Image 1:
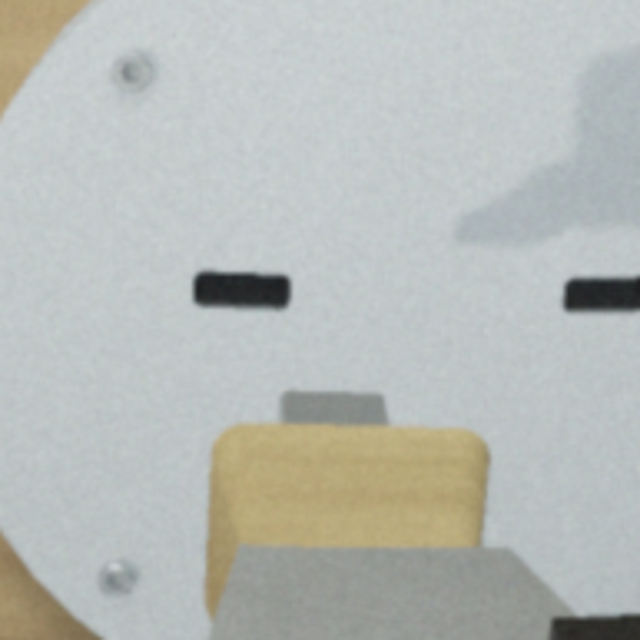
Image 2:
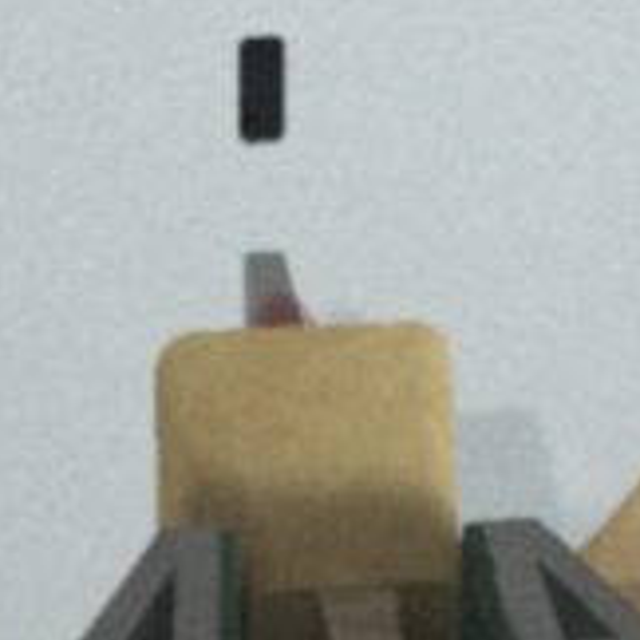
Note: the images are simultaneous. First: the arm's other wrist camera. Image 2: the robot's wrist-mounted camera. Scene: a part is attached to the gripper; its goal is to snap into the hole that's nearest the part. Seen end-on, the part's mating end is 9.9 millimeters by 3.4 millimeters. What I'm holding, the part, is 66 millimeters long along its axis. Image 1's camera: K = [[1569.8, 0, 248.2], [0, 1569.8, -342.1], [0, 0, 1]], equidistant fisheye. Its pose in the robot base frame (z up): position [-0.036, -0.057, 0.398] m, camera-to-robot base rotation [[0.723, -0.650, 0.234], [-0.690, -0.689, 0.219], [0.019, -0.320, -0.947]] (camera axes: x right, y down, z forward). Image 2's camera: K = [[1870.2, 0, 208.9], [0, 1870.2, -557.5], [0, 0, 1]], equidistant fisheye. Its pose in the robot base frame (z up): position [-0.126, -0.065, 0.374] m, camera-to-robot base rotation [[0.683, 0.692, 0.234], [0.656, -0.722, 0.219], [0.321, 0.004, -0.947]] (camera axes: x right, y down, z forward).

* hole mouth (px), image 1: [241, 290]
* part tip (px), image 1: [332, 406]
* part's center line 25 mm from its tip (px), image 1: [344, 524]
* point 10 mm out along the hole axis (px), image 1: [242, 321]
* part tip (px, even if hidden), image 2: [263, 302]
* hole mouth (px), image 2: [261, 90]
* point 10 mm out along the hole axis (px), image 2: [272, 129]
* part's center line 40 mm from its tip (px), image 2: [328, 575]
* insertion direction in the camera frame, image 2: [-0.06, 0.00, 1.00]
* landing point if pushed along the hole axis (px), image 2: [237, 175]
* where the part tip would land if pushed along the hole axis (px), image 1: [318, 311]

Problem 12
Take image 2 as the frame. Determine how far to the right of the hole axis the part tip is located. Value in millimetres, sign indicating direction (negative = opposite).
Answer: -4.0

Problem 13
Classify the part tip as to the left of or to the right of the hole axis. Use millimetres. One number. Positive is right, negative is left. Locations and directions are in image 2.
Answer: -4.0

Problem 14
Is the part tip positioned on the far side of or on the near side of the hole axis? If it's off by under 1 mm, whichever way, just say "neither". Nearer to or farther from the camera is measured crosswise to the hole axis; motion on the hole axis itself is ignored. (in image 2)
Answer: far side

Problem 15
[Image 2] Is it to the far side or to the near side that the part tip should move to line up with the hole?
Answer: near side

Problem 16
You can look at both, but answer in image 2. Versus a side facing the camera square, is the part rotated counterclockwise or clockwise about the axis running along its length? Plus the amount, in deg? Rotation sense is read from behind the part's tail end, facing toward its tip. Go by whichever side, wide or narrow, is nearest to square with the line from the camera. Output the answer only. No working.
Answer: clockwise, 12°

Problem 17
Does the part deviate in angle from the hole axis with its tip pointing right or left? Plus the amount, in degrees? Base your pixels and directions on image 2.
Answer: left, 1°

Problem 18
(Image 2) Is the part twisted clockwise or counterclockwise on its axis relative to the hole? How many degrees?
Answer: 0°

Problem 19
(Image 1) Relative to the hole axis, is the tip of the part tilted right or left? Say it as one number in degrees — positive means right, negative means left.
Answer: 1

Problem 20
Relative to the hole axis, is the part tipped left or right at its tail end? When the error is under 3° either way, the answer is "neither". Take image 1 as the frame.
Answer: neither
